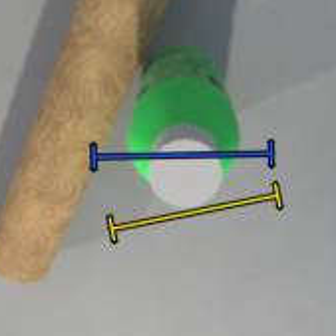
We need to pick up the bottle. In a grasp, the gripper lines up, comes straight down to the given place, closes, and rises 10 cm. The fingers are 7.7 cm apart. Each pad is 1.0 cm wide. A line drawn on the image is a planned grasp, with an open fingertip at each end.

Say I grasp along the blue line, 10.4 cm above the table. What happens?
It's held firmly, and lifts cleanly.
